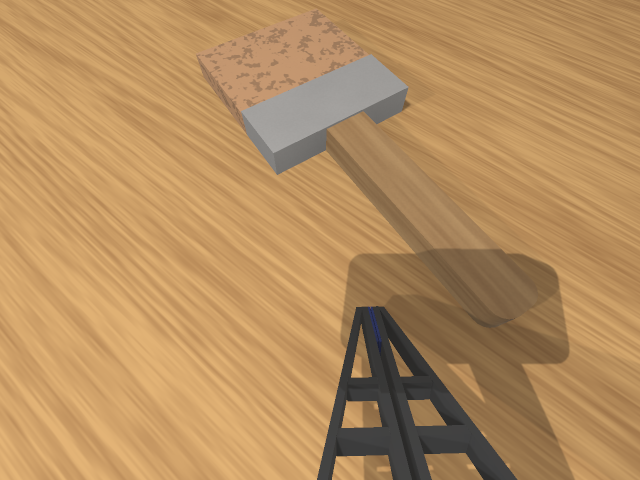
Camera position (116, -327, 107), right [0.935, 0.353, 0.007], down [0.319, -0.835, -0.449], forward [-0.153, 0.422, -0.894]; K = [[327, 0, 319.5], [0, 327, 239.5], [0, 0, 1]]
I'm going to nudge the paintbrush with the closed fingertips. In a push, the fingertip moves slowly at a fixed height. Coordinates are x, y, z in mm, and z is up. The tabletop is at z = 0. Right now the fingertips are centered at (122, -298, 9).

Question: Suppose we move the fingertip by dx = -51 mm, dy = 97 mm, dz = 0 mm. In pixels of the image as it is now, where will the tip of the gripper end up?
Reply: (324, 74)

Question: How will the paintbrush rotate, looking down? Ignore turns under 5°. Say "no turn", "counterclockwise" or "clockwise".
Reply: no turn
